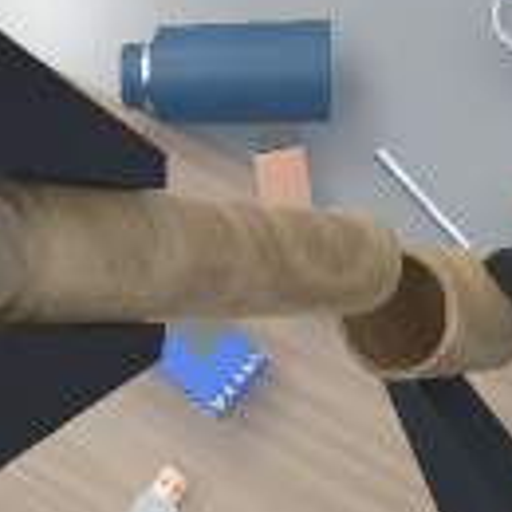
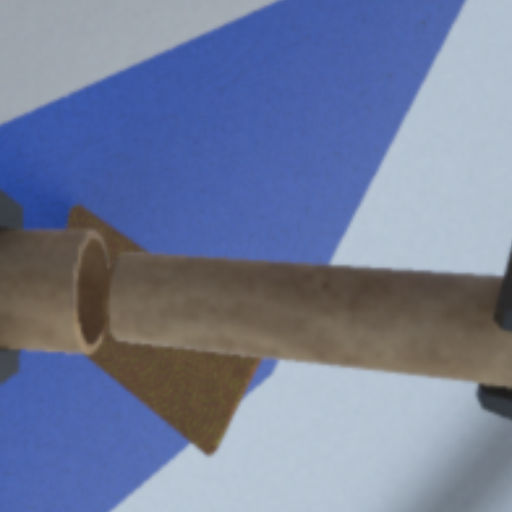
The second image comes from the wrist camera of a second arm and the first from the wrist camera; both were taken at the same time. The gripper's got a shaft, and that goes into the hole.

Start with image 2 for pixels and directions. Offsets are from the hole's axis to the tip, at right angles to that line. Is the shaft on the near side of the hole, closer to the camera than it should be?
No

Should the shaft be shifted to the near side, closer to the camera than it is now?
Yes

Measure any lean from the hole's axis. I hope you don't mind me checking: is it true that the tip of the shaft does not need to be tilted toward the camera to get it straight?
No

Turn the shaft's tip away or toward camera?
toward

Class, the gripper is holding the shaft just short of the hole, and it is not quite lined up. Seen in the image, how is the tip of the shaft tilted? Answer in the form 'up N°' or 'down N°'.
up 3.2°

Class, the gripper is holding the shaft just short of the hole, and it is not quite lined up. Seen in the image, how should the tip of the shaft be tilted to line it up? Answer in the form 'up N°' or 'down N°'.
down 3.2°
